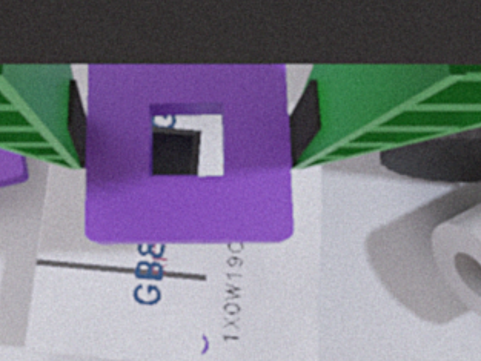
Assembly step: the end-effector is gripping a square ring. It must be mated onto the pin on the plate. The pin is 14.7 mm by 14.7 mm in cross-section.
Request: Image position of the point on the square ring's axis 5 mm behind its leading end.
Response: (186, 143)
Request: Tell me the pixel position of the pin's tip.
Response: (168, 155)
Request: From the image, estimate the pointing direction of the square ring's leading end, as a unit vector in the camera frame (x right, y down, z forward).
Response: [0.07, 0.20, 0.98]
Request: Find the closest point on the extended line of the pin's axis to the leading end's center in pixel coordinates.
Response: (168, 148)
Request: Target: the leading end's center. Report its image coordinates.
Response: (187, 149)
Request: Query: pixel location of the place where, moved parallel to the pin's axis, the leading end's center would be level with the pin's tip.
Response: (185, 156)
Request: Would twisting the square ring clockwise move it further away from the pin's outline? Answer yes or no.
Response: No
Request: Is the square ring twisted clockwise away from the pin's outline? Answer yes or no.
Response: No
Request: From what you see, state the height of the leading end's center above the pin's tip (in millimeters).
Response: 5.6
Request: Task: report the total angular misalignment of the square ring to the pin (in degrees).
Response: 4
